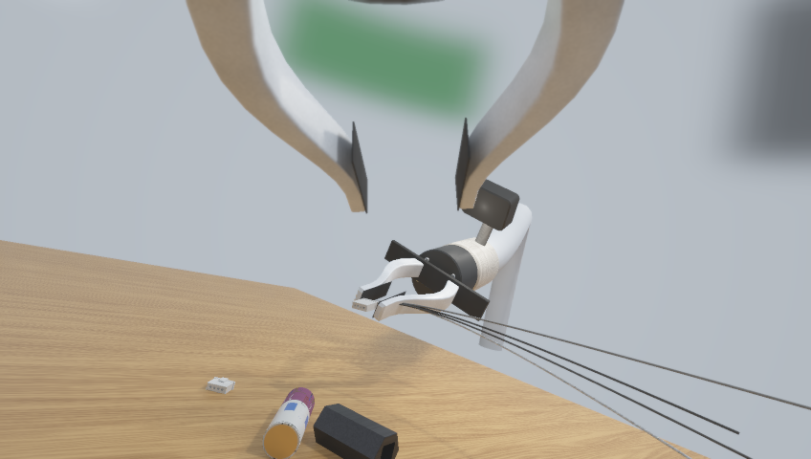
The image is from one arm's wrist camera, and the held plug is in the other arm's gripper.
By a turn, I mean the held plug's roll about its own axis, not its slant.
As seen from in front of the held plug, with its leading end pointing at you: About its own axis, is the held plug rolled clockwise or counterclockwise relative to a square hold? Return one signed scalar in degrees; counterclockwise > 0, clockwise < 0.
22
